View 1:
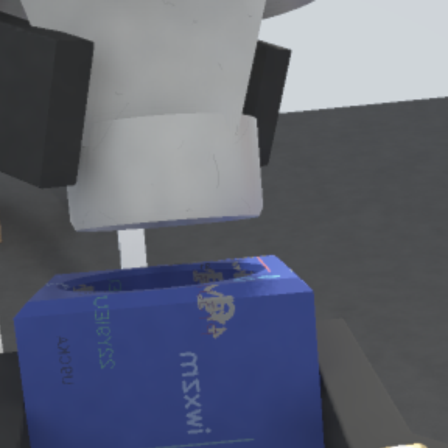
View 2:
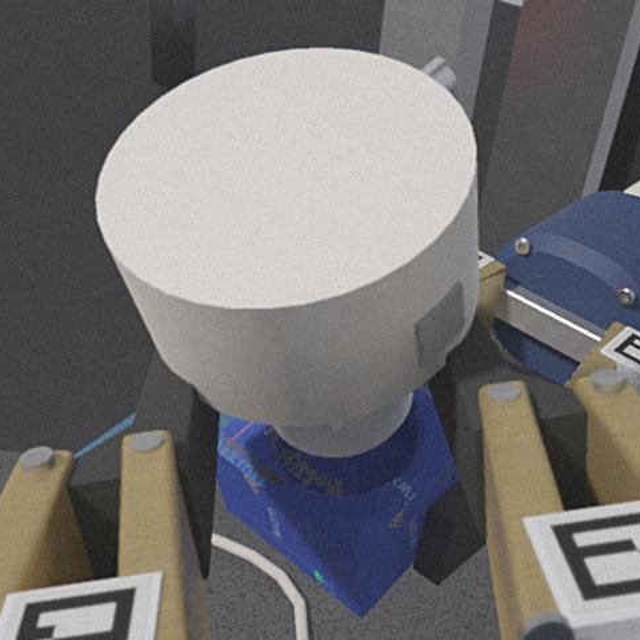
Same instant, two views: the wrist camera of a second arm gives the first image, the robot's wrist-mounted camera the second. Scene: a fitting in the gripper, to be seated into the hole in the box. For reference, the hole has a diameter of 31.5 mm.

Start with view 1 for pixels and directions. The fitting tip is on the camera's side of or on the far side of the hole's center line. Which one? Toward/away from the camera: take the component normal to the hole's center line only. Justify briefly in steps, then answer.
View 1: leading end at (168, 223), hole at (161, 276)
View 2: leading end at (340, 397), hole at (345, 429)
Let g be the gap along the axis, d the offset away from view 1's camera, and s the offset to the right in view 1
s ≈ 1.8 mm
In view 1 it looks 8.0 mm out along the axis: 0.99 g + 0.1 d = 8.0
In view 2 it looks -0.2 mm across the axis (right is positive): -0.72 d - 0.69 s = -0.2
Solving: g = 8.2 mm, d = -1.4 mm
So: Camera's side

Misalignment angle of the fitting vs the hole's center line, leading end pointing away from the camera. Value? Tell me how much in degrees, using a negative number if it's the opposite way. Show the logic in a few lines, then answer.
Leading end at (168, 223)
30 mm back along its center line: (150, 25)
If it were straight, that would be at (148, 22)
The difference has a component of 2.3 px away from the camera
At about 0.84 px/mm, that's 2.3 / 0.84 = 2.7 mm
Its back end leans asin(2.7 / 30) = 5° that way, so its leading end points towards the camera
So: -5

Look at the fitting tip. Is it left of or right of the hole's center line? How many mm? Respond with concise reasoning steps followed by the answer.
Leading end at (168, 223), hole at (161, 276)
Gap along the axis ≈ 8.2 mm
Pushed straight in, it lands at (173, 276)
Its miss has a component of 11.2 px right
Scale that way ≈ 6.28 px/mm
Offset = 11.2 / 6.28 = 1.8 mm
So: Right, 1.8 mm
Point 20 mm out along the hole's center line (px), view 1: (149, 148)
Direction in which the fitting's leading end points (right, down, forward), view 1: [0.08, 0.99, 0.14]
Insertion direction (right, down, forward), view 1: [0.08, 0.97, 0.23]
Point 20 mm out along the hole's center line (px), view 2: (338, 368)
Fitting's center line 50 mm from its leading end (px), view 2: (299, 224)
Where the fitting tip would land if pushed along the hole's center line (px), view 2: (343, 421)

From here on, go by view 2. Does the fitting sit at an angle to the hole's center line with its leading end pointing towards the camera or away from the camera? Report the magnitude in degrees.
Away, 3°

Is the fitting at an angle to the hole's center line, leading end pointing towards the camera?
No
